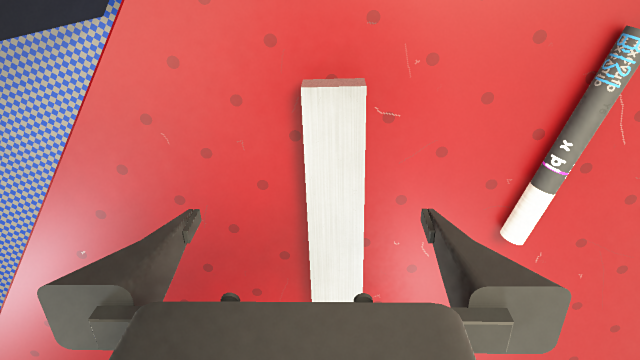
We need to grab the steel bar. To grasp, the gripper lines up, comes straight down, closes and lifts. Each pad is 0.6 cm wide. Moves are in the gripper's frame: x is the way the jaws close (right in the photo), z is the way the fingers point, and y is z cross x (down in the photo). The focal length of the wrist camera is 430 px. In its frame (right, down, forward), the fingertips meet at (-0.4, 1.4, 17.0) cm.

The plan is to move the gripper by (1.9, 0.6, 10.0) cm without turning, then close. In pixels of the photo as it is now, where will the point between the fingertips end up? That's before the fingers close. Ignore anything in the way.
(348, 136)

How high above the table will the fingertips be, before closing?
0.9 cm

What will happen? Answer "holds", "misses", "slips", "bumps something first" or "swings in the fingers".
swings in the fingers
